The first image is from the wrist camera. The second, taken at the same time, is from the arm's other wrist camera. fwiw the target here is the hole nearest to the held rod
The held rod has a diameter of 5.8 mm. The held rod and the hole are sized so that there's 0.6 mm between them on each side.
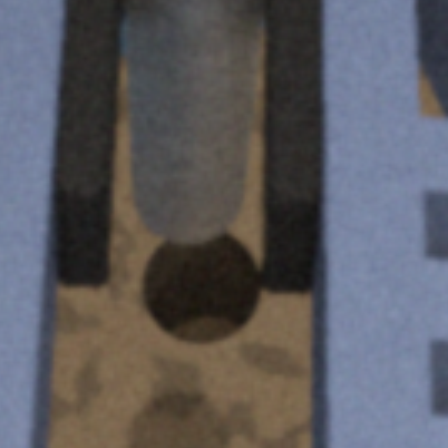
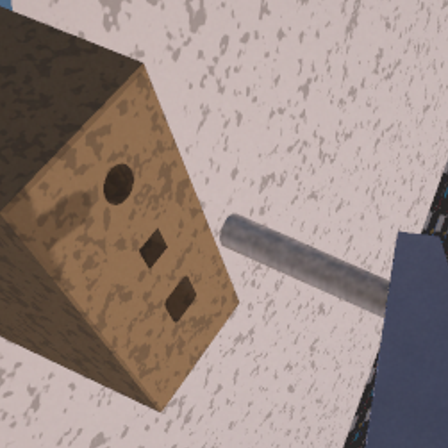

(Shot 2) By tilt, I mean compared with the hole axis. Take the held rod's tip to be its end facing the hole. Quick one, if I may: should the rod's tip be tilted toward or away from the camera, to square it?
Away
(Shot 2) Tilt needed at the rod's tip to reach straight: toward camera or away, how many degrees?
Away, 2°
